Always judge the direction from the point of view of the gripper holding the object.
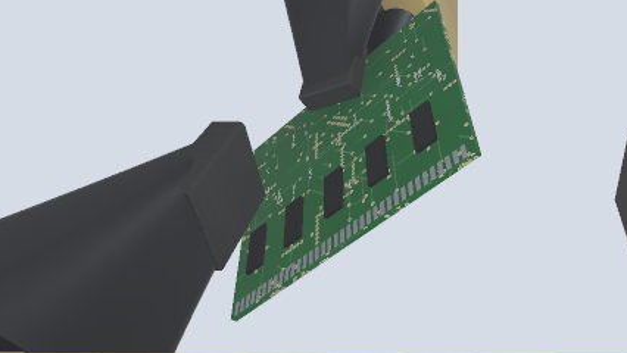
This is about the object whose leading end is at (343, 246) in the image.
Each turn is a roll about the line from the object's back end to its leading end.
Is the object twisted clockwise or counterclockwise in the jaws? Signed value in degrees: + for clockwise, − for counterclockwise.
16
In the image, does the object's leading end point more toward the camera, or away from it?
toward
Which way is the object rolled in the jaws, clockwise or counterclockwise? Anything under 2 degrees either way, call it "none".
clockwise
